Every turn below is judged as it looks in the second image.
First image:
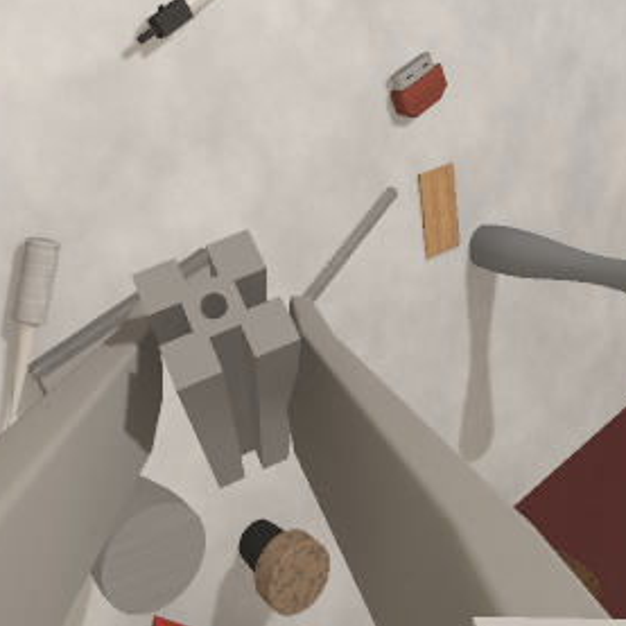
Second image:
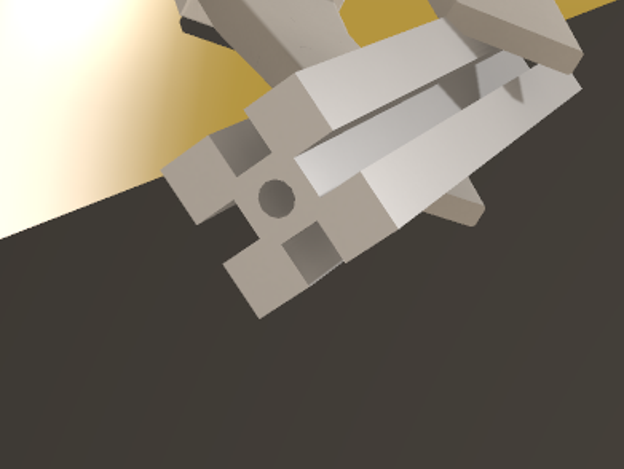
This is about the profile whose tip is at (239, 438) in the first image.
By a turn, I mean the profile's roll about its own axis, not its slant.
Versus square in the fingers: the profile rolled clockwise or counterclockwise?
clockwise
